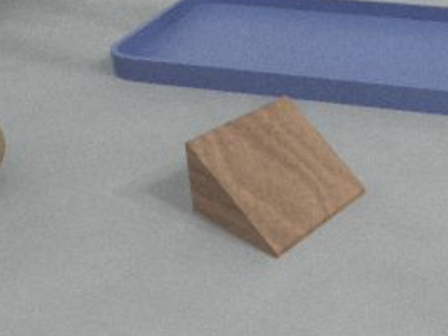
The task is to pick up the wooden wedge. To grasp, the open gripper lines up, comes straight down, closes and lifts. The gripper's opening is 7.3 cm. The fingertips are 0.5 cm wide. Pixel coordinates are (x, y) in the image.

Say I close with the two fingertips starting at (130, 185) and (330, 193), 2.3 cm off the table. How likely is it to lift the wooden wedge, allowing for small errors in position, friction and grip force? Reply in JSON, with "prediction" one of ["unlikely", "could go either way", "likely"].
{"prediction": "unlikely"}
